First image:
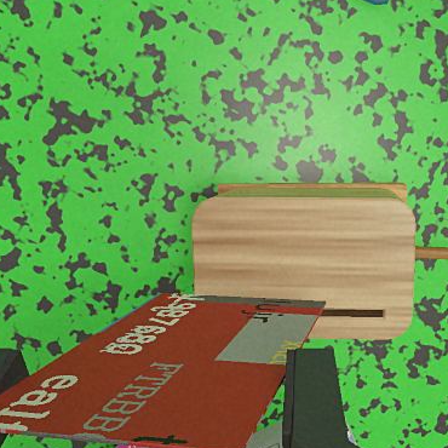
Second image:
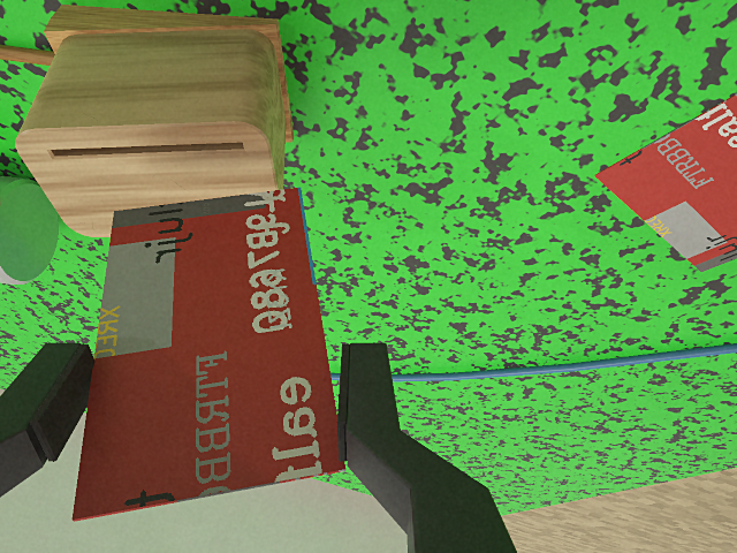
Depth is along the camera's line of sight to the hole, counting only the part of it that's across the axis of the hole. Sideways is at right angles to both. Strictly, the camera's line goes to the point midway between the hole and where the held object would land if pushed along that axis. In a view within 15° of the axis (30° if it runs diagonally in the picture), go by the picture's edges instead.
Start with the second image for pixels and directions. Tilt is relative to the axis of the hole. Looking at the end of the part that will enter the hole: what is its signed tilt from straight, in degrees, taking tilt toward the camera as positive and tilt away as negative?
-5°

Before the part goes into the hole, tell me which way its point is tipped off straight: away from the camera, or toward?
Away

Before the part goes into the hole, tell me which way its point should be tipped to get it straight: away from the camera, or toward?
Toward

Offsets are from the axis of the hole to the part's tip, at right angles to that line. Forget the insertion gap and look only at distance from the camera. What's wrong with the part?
Too far from the camera.

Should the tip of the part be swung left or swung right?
It should be swung right.

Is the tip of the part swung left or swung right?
It's swung left.

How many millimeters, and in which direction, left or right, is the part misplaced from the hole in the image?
19.2 mm, right

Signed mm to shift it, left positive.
19.2 mm

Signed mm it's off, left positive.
-19.2 mm
